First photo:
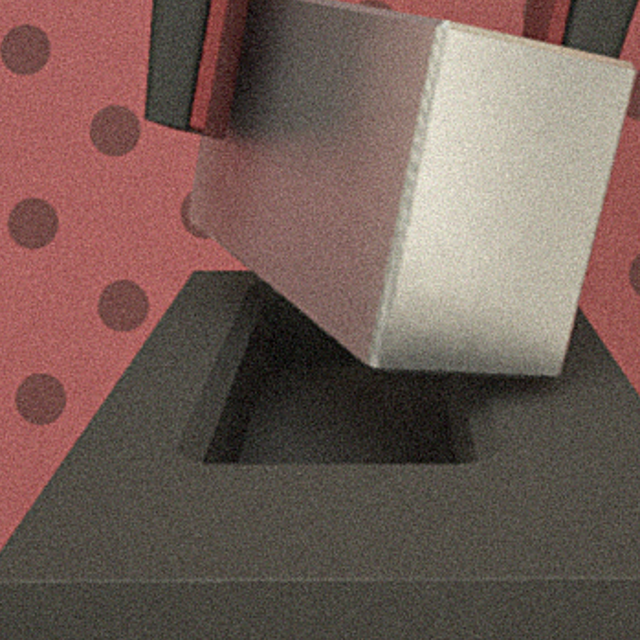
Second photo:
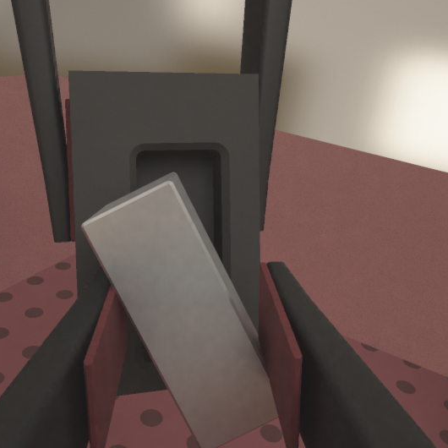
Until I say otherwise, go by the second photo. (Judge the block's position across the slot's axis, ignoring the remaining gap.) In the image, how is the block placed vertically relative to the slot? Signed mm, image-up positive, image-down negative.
-5.8 mm
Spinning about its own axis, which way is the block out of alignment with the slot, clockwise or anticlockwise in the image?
It's out anticlockwise.
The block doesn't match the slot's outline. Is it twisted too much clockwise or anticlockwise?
anticlockwise
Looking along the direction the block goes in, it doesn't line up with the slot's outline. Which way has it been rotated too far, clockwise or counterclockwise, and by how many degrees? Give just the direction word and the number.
counterclockwise 25.6
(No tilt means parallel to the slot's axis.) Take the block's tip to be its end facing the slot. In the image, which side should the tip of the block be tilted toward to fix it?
Left
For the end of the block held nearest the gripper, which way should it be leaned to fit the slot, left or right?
right
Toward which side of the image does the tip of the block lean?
Right
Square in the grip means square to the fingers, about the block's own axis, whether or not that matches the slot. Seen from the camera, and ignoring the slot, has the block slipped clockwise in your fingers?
No
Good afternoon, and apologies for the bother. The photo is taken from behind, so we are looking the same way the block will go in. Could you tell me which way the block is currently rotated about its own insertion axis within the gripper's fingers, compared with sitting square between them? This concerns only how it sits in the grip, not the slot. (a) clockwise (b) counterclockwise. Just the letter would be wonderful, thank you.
b
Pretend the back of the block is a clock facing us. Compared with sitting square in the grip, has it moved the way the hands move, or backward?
It has moved backward, 25.6°.
